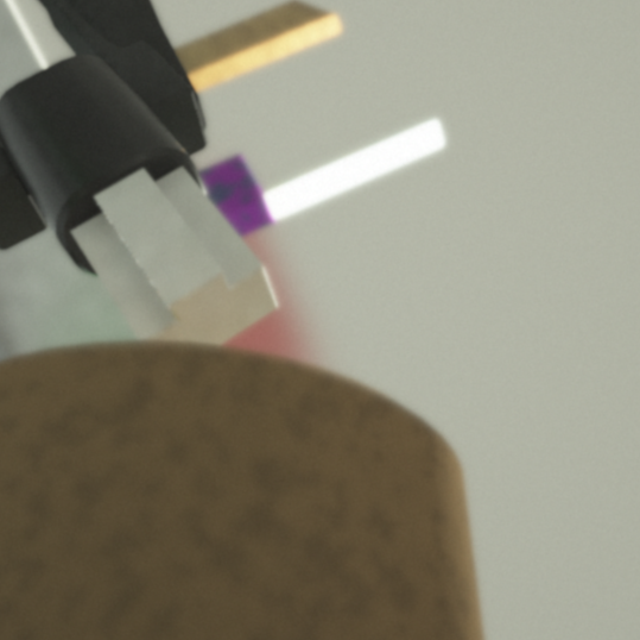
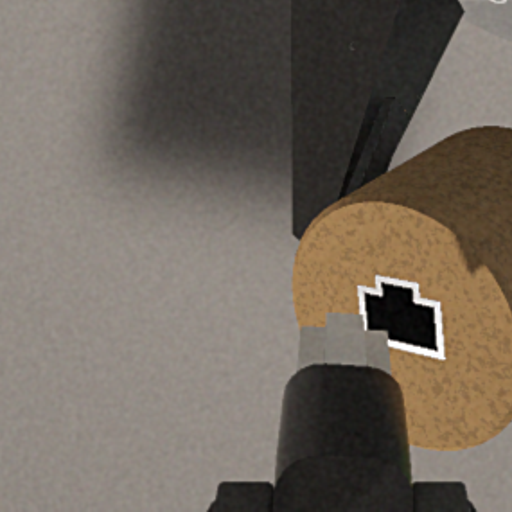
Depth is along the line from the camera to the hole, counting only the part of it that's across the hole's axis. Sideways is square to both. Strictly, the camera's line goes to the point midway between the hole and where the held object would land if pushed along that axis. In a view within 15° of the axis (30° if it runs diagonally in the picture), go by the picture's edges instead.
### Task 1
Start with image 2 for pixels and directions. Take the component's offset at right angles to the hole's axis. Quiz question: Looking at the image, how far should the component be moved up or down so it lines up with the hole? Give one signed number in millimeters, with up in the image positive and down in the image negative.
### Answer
-2.0 mm
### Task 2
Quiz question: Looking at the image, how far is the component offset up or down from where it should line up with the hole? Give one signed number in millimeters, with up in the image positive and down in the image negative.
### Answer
+2.0 mm
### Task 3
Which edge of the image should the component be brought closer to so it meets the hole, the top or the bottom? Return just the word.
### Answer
bottom
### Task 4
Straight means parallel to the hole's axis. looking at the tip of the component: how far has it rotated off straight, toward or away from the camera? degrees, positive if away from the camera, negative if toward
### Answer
+27°
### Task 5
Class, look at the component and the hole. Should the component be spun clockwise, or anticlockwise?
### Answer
anticlockwise
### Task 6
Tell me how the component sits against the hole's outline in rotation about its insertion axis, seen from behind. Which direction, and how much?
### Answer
Clockwise, 9 degrees
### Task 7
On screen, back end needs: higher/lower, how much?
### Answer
Higher, 22°
